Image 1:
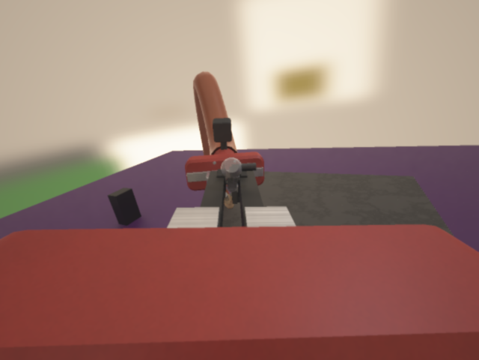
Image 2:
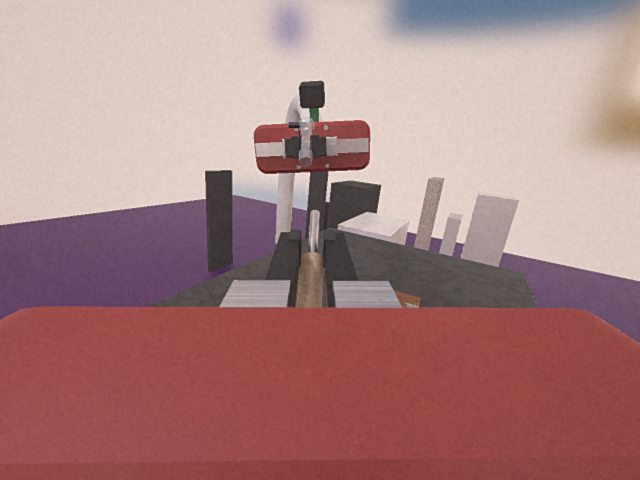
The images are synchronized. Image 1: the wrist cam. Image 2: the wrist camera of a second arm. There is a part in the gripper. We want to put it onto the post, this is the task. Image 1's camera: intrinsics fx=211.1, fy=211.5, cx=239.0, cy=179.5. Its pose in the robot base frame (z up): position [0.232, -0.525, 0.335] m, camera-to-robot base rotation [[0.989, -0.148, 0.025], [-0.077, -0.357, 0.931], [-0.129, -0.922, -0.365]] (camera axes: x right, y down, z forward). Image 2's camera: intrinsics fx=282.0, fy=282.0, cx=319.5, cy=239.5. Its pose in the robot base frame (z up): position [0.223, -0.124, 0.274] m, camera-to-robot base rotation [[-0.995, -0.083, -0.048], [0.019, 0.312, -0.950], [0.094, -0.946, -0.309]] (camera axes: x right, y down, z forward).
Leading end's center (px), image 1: [231, 186]
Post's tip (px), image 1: [224, 194]
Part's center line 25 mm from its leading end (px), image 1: [231, 178]
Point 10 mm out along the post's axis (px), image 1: [224, 193]
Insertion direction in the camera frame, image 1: [0.01, 0.22, 0.97]
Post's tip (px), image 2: [315, 212]
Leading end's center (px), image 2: [305, 162]
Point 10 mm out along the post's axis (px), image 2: [315, 202]
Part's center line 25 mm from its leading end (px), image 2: [306, 142]
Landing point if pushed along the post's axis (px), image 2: [299, 214]
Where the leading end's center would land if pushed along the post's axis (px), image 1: [234, 195]
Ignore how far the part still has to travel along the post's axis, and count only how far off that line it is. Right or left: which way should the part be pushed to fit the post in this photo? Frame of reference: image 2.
It should be pushed to the right.
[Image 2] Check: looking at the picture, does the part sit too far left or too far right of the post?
Too far left
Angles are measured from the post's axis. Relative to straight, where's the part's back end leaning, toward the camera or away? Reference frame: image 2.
It's leaning toward the camera.
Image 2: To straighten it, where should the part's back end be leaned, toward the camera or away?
It should be leaned away from the camera.
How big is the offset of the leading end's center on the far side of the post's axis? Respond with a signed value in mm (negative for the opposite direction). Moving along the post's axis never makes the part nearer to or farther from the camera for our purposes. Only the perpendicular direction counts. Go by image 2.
3
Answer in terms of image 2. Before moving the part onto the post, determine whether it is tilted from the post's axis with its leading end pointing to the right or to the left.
Right
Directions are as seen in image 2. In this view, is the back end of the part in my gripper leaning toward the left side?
Yes
